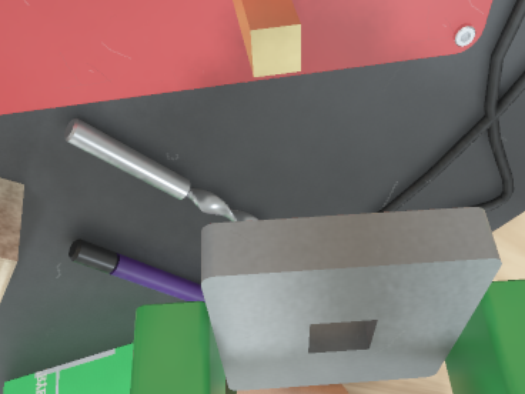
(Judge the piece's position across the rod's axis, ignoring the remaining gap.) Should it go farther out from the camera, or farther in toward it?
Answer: Farther in toward the camera, 9.9 mm.
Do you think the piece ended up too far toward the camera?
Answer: No
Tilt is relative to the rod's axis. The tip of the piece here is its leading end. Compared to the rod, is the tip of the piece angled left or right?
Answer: Right.
